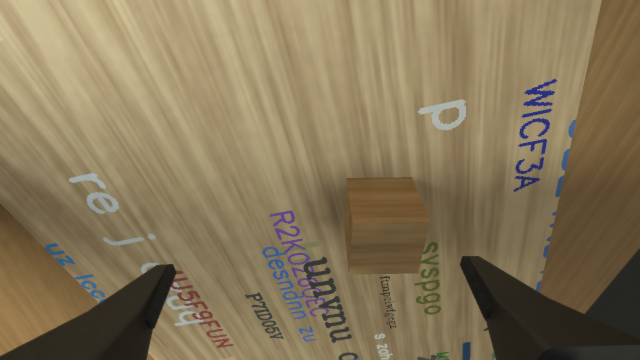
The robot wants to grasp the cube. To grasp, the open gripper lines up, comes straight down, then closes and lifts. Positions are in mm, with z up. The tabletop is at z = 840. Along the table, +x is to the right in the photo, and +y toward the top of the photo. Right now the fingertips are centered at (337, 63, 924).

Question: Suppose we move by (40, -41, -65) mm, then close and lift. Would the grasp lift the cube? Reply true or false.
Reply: true

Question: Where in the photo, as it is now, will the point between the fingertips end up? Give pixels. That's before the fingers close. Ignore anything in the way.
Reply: (384, 223)

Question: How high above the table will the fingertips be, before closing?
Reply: 18 mm

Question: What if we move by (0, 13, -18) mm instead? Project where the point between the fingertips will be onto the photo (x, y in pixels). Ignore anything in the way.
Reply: (318, 204)

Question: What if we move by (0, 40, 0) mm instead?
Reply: (318, 173)

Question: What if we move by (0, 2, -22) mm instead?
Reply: (317, 219)

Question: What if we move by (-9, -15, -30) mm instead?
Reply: (297, 236)
